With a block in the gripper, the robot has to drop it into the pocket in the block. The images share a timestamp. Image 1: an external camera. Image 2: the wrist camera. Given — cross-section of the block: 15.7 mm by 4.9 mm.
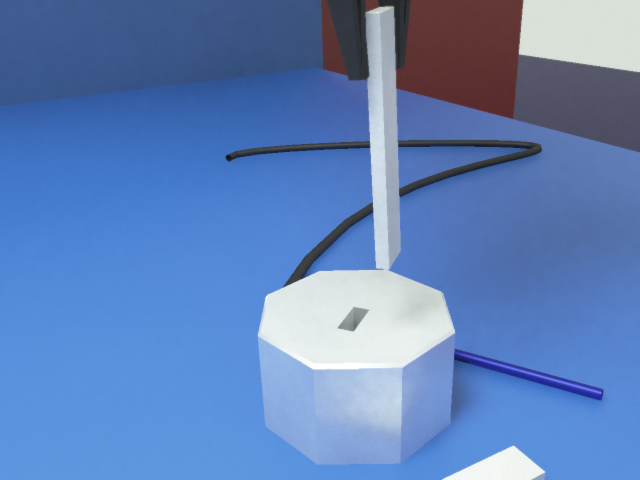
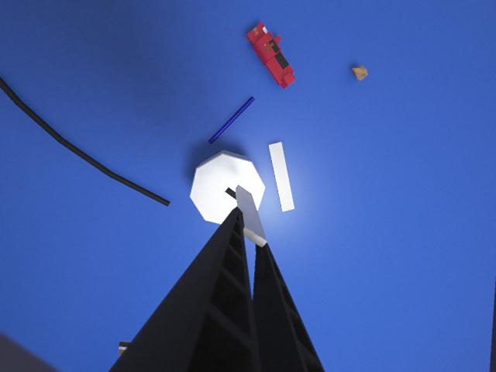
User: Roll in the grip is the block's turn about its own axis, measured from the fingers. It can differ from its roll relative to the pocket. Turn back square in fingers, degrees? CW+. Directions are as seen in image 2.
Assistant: +14°
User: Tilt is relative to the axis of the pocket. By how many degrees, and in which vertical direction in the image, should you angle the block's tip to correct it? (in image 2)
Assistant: 3° down
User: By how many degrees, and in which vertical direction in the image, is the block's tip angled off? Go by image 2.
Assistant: 3° up
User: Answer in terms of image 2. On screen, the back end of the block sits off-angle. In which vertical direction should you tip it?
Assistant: Up
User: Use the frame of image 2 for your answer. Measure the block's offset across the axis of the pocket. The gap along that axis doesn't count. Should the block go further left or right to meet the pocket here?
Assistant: left
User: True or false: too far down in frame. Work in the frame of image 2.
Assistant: False
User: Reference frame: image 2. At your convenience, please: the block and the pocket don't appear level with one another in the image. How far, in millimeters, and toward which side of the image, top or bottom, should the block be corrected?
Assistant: Toward the bottom, 10.9 mm
